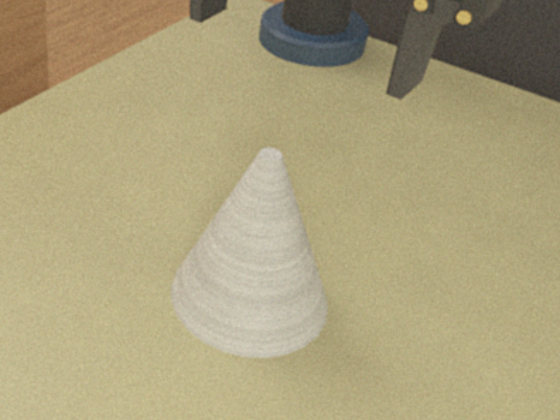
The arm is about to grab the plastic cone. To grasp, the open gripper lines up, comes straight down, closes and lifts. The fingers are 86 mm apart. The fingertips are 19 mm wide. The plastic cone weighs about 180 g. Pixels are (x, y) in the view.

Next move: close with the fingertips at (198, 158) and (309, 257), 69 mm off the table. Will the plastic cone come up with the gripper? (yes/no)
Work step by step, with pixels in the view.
Way in: clear.
The fingers overlap it by 24 mm from their tips.
Width at the pads: 28 mm
Once gripped, the pads press on it about 25° from head-on.
Weight: about 180 g
Center of mass: (254, 259), 7 mm horizontally from the middle of where it's gripped
The pads can hold that.
Answer: yes
